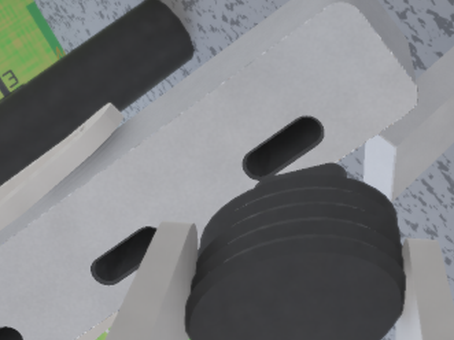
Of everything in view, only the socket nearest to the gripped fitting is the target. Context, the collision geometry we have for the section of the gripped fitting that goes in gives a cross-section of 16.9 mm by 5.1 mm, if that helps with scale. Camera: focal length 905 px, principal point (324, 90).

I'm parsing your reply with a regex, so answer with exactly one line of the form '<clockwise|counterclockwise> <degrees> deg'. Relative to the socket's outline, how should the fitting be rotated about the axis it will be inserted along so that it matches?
counterclockwise 23 deg
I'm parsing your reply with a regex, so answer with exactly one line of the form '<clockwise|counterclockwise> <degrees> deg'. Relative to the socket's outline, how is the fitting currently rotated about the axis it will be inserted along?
clockwise 23 deg
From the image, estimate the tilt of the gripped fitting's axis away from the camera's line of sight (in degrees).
27 degrees
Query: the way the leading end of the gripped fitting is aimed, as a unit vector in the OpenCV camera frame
[-0.01, -0.36, 0.93]
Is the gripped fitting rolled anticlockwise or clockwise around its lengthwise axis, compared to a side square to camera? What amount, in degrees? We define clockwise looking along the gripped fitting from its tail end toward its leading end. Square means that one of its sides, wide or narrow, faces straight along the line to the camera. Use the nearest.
Anticlockwise, 17 degrees
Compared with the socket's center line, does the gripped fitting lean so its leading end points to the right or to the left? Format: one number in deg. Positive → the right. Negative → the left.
-2
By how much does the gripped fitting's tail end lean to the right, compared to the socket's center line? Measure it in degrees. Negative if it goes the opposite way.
2
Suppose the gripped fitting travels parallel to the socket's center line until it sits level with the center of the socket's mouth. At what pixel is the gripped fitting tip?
(305, 138)
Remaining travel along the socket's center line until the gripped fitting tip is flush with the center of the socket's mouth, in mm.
20 mm
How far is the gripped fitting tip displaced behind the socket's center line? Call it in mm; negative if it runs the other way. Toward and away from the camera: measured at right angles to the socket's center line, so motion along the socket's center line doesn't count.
-3
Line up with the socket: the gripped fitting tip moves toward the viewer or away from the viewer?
Away
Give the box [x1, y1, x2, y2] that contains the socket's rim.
[245, 118, 320, 178]
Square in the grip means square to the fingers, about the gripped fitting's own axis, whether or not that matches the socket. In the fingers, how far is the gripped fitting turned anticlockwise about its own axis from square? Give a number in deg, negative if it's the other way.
18
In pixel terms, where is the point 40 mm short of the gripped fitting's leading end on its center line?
(295, 315)
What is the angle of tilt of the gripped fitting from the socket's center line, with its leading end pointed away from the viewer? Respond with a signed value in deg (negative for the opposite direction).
-1
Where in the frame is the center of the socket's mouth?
(283, 148)
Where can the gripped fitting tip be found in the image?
(300, 182)
